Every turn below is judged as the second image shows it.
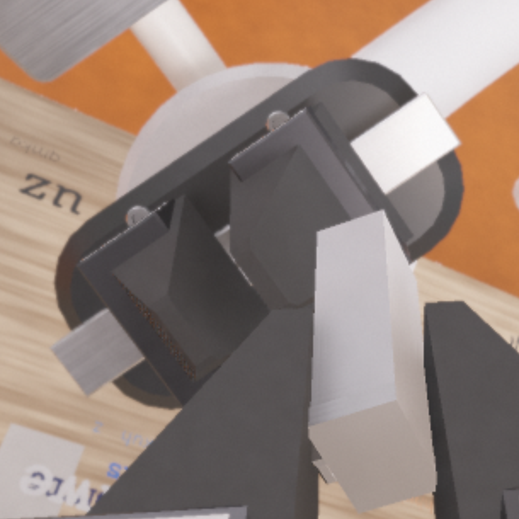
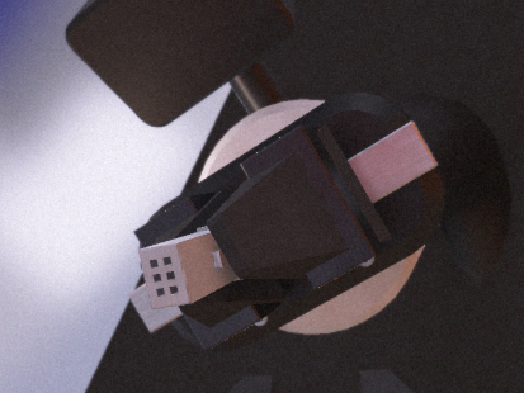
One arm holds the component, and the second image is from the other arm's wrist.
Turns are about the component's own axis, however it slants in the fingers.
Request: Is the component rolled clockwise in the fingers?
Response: yes

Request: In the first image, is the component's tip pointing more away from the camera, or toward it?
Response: away

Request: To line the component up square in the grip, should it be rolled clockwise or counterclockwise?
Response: counterclockwise
